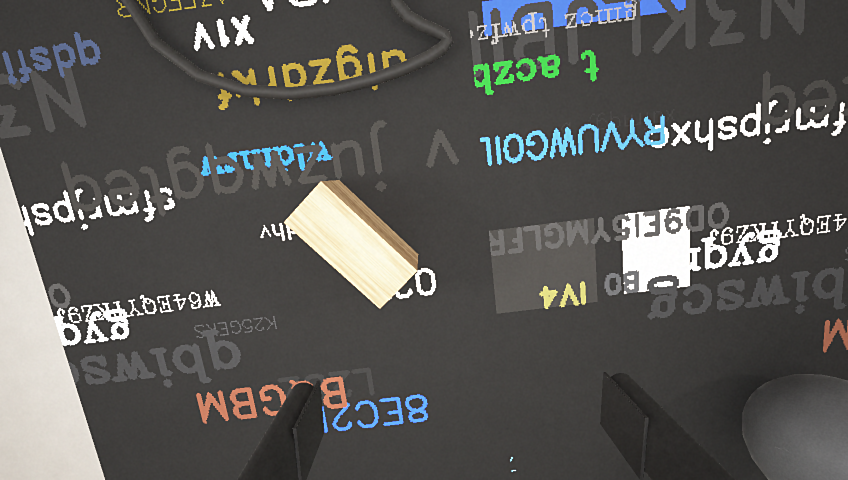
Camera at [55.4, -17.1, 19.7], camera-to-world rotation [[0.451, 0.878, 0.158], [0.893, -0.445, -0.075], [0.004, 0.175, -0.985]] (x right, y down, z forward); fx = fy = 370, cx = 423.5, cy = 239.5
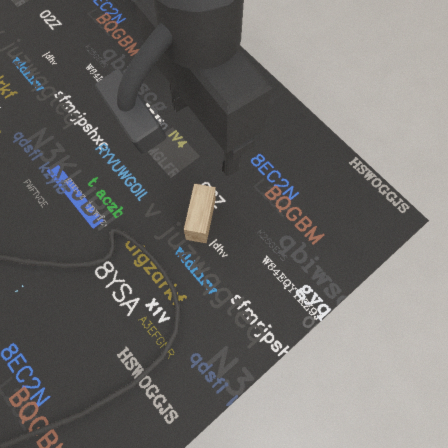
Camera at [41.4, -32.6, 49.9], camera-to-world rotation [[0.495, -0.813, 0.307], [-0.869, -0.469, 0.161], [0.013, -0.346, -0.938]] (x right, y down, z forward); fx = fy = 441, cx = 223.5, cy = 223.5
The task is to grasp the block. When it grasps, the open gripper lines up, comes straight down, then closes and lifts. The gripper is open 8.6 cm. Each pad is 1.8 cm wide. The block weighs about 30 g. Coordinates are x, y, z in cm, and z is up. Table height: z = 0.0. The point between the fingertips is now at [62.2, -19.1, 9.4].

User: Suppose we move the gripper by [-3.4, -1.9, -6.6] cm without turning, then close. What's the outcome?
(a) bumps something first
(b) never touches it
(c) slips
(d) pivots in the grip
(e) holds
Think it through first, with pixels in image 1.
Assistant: Open fingertips: [290, 279] and [471, 273]
Their height above the table: 2.7 cm
Way in: clear.
The fingers overlap it by 0.8 cm from their tips.
Width at the pads: 3.5 cm
Once gripped, the pads press on it about 10° from head-on.
Weight: about 30 g
Center of mass: [358, 240], 1.9 cm horizontally from the middle of where it's gripped
The pads can hold that.
Answer: e
